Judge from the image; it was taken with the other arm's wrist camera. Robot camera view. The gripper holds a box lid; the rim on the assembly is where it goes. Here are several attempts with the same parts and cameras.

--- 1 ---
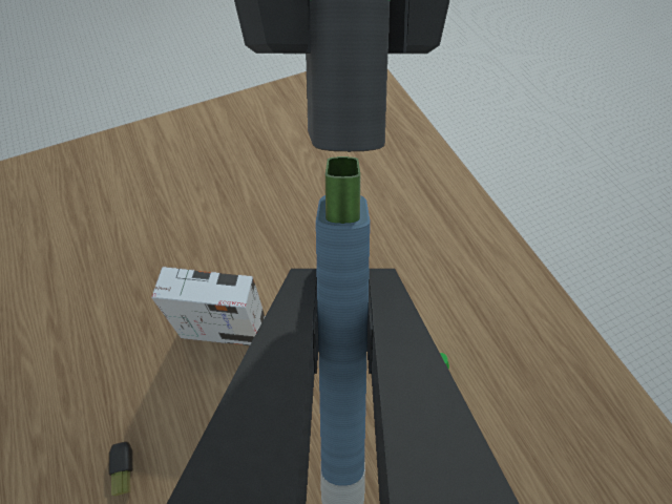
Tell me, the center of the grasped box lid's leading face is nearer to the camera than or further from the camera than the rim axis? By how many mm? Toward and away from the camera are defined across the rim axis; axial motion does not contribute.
Nearer, 14.1 mm
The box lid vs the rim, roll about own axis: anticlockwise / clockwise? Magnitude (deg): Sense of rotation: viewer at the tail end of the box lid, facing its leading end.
Anticlockwise, 7°
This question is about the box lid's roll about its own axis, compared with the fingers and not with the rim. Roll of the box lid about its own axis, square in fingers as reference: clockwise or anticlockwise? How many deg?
Clockwise, 18°
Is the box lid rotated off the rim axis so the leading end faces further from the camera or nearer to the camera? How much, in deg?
0°
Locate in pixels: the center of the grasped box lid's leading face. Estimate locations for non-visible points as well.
[343, 138]
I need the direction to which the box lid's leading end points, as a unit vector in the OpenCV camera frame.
[0.00, 0.92, 0.38]

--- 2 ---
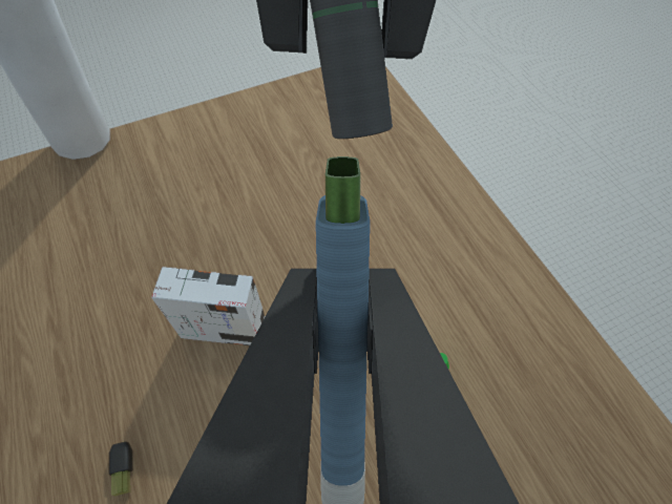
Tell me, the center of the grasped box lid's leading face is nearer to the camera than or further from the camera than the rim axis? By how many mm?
Further, 2.6 mm
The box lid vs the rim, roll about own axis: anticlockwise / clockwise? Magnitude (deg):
0°
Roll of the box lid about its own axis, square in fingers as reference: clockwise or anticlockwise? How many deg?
0°
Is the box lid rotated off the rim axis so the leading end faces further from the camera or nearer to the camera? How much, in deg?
0°
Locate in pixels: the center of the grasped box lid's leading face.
[361, 127]
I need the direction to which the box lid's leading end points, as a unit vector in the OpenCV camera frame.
[0.16, 0.91, 0.38]

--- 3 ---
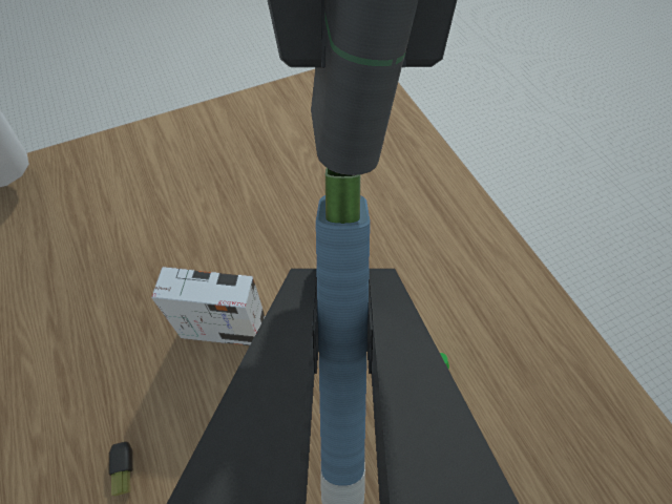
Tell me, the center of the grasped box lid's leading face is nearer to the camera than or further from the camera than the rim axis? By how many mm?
Nearer, 2.6 mm
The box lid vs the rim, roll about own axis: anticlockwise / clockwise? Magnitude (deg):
Anticlockwise, 9°
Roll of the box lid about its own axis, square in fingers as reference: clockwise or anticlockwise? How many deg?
Clockwise, 1°
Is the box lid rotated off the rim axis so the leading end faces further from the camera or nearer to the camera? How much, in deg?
Further, 25°
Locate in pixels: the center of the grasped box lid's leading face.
[342, 134]
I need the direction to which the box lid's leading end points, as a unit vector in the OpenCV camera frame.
[-0.14, 0.67, 0.73]

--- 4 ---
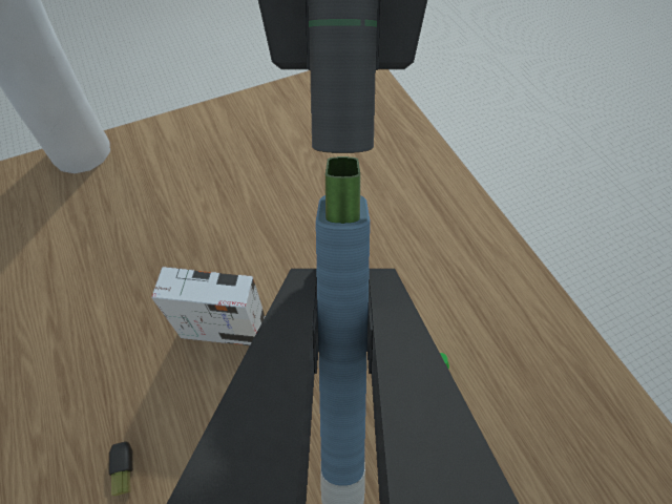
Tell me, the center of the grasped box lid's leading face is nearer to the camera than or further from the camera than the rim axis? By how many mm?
0.0 mm
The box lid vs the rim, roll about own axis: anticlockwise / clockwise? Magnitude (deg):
0°
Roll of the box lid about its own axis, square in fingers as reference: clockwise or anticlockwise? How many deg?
0°
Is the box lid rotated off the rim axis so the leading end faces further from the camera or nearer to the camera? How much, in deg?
0°
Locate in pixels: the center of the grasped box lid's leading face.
[342, 141]
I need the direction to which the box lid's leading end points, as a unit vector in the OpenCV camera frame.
[0.00, 0.92, 0.38]

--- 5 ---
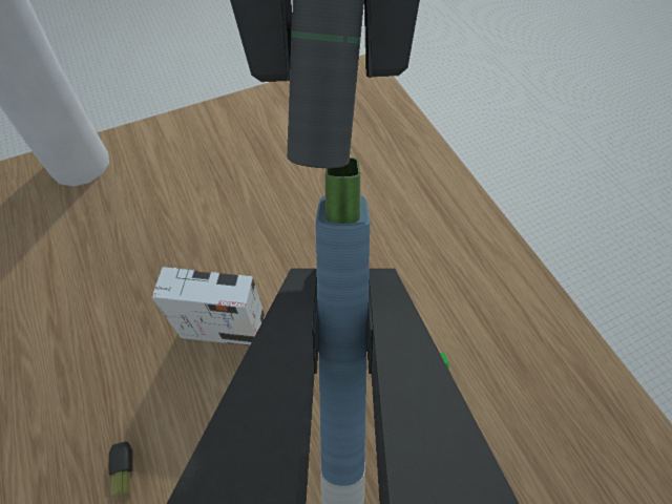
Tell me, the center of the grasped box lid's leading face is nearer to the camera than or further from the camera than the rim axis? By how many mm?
Nearer, 1.8 mm
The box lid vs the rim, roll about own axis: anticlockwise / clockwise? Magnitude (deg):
0°
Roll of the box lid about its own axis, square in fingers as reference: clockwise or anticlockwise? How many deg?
0°
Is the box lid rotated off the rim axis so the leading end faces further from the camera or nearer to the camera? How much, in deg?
Further, 3°
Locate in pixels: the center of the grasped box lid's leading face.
[319, 151]
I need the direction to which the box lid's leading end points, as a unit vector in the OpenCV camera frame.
[-0.09, 0.90, 0.43]

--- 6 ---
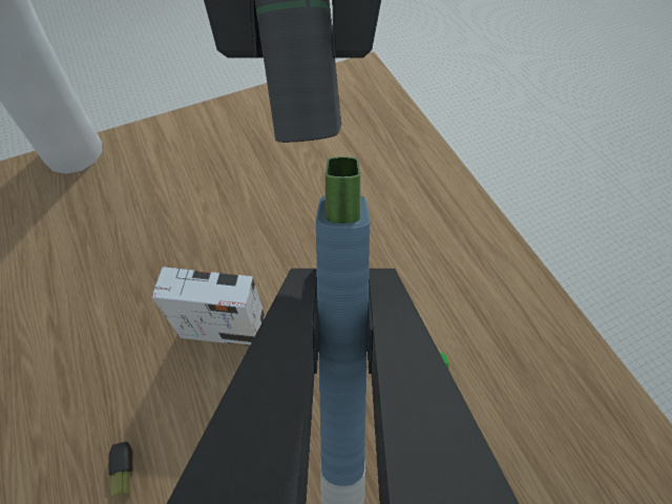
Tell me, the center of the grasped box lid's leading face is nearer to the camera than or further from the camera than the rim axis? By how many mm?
Nearer, 2.2 mm
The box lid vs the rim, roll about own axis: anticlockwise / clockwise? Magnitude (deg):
Clockwise, 2°
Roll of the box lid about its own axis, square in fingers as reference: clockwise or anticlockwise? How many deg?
Clockwise, 2°
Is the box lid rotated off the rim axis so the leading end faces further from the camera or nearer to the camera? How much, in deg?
Nearer, 2°
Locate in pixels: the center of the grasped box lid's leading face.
[311, 133]
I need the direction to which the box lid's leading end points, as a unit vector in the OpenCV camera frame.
[0.10, 0.93, 0.35]

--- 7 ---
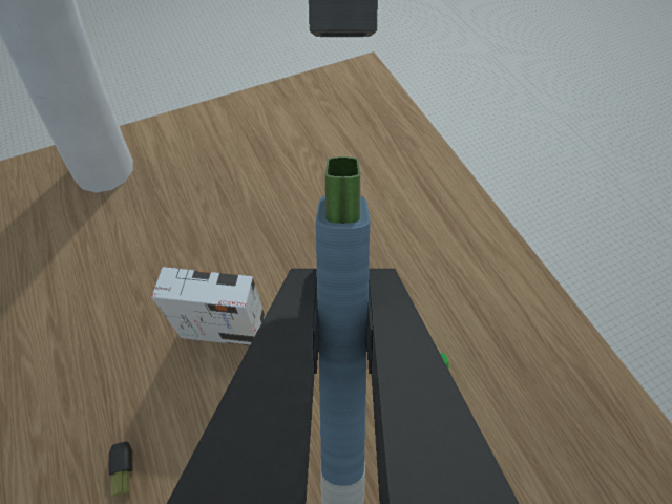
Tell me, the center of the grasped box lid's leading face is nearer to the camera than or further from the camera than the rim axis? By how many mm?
Nearer, 0.7 mm
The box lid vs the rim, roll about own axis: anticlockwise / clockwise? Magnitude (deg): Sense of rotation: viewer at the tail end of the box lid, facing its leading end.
0°
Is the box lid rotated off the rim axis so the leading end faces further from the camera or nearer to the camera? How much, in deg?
0°
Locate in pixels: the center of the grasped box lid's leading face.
[343, 34]
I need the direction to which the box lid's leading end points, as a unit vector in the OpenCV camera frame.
[0.00, 0.92, 0.38]

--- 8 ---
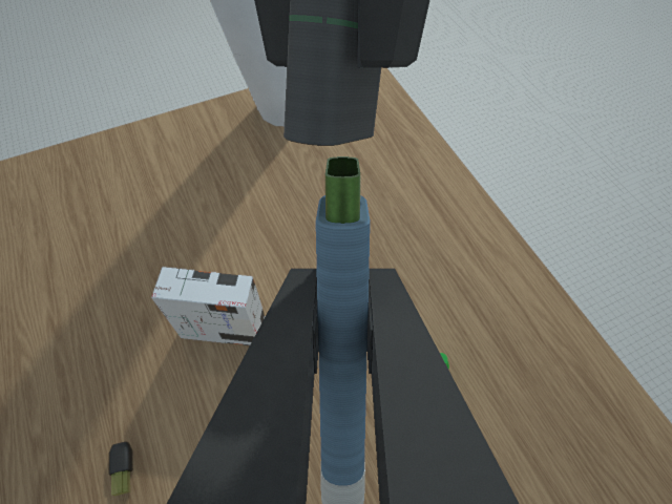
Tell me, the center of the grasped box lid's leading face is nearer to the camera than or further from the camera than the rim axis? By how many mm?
Further, 3.8 mm
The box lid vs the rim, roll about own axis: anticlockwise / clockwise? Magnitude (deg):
Clockwise, 28°
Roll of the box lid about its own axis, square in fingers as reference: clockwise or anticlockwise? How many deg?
0°
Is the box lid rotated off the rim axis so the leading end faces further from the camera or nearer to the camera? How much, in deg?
0°
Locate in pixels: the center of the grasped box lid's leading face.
[331, 137]
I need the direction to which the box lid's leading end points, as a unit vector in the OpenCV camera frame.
[-0.10, 0.92, 0.38]
